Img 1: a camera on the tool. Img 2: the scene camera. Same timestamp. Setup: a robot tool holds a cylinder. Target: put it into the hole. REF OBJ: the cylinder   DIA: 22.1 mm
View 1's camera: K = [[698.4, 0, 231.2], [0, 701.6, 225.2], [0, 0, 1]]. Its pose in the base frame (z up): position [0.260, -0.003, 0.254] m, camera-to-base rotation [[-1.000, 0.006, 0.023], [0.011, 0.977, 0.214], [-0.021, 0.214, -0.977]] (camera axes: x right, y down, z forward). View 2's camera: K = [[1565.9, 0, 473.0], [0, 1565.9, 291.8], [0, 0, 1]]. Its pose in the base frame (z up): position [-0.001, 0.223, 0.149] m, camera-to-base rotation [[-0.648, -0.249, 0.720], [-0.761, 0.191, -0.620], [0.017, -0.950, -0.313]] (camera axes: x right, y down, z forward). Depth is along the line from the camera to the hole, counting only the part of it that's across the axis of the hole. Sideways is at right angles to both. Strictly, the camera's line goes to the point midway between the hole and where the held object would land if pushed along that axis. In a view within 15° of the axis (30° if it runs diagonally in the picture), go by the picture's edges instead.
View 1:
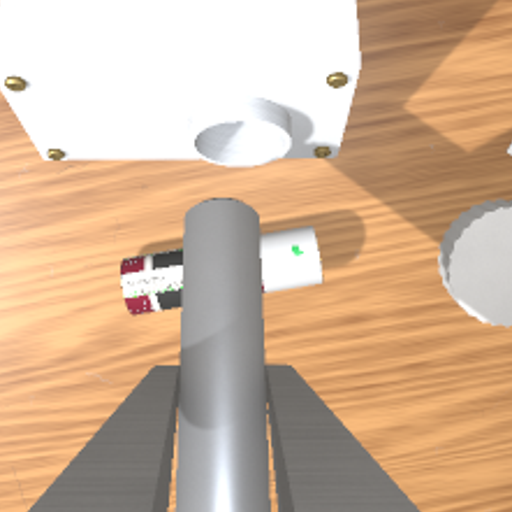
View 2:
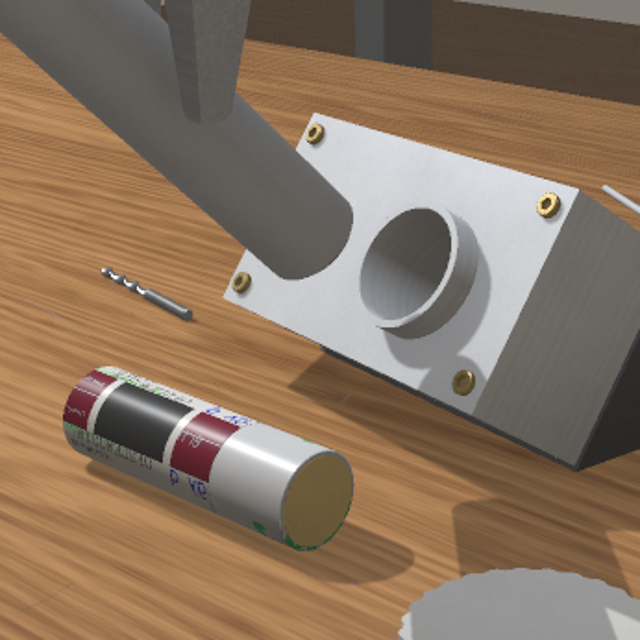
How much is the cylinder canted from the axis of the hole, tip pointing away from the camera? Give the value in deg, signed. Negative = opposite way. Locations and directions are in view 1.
+11.1
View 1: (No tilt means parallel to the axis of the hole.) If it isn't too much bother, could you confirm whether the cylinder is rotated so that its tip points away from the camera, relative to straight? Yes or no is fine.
Yes
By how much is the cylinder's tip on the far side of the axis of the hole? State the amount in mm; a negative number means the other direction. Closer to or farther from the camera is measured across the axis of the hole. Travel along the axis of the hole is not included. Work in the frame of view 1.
+5.0
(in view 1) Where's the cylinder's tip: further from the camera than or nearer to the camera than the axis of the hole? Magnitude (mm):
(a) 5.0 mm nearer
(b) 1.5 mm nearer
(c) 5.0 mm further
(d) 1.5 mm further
c
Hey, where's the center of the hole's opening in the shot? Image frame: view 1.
(239, 144)
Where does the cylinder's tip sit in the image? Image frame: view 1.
(221, 214)
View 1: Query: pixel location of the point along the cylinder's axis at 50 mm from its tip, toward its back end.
(222, 379)
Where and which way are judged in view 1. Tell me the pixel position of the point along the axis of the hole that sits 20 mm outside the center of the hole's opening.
(240, 206)
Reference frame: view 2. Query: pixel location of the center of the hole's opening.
(404, 263)
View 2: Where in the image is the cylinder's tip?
(316, 242)
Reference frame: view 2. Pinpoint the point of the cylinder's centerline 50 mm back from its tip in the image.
(165, 101)
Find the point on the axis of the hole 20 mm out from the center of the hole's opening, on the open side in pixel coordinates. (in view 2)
(343, 228)
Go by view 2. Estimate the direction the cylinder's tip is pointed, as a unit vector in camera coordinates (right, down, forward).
[0.52, 0.52, 0.67]
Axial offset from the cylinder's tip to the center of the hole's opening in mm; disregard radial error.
20.6 mm
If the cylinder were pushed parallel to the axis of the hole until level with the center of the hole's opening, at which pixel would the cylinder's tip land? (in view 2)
(380, 277)
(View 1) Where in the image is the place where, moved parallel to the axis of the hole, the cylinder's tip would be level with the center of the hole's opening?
(222, 151)
